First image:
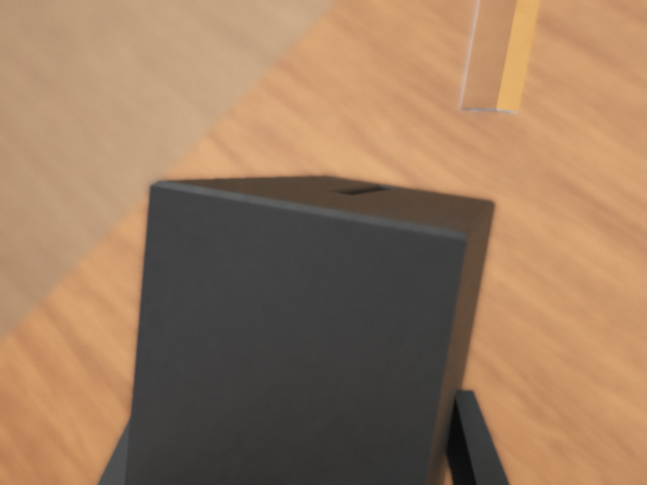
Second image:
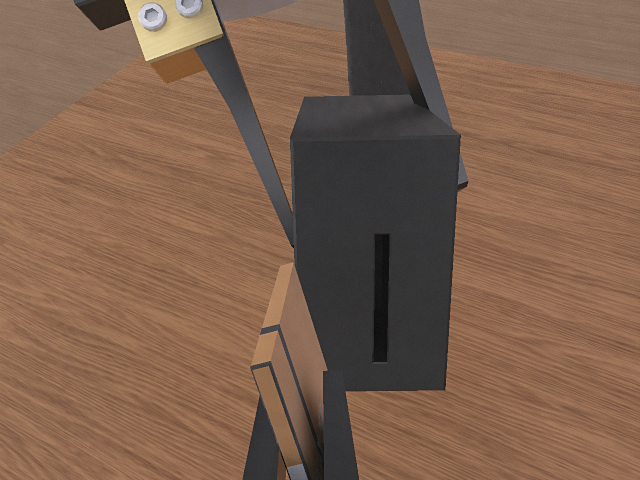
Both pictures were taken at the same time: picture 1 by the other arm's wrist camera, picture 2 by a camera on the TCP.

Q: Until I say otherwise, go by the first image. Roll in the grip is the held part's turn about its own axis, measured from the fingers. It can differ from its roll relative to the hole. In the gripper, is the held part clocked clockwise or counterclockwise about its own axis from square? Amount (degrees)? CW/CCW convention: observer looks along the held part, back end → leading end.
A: counterclockwise, 15°
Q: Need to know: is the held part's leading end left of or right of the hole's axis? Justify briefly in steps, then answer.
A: Leading end at (483, 111), hole at (368, 189)
Gap along the axis ≈ 10.9 mm
Pushed straight in, it lands at (467, 204)
Its miss has a component of 100.0 px right
Scale that way ≈ 8.3 px/mm
Offset = 100.0 / 8.3 = 12.0 mm
Answer: right
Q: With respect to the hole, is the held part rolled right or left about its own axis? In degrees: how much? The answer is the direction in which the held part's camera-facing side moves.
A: right, 15°
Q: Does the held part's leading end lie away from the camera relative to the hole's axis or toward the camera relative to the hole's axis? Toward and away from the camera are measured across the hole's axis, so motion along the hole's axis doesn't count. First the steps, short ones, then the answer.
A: The first image: leading end at (483, 111), hole at (368, 189)
The second image: leading end at (309, 334), hole at (381, 301)
Let g be the gap along the axis, d the offset away from the first image's camera, and s the offset to the right in the first image
s ≈ 12.0 mm
In the first image it looks 10.7 mm out along the axis: 1.0 g + 0.07 d - 0.01 s = 10.7
In the second image it looks 2.9 mm out along the axis: 0.44 g + 0.9 d - 0.03 s = 2.9
Solving: g = 10.9 mm, d = -1.7 mm
Answer: toward
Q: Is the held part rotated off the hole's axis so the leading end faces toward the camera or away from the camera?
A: away
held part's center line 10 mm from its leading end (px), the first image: (500, 20)
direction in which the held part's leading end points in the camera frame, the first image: [-0.13, 0.97, 0.23]
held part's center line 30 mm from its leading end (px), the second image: (296, 454)
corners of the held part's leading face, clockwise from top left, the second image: (280, 265), (293, 261), (336, 398), (324, 401)
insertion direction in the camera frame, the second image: [0.01, -0.33, 0.94]
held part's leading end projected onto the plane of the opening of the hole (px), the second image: (311, 303)
